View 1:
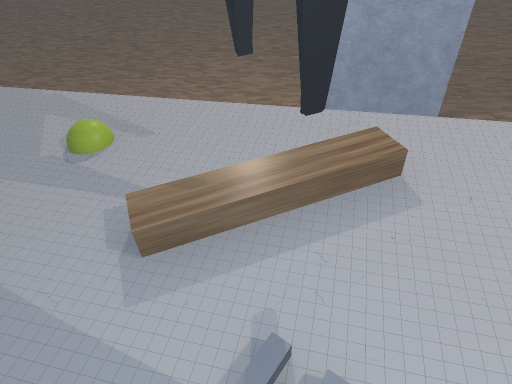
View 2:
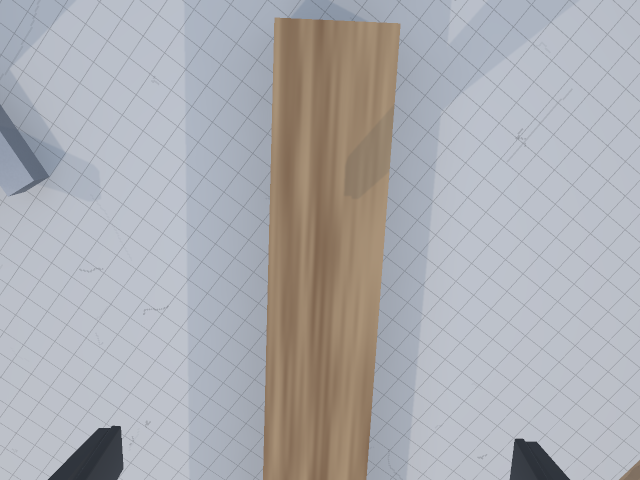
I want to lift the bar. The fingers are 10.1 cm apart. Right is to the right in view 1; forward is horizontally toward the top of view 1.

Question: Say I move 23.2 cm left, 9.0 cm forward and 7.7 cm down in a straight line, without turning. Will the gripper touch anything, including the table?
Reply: No.
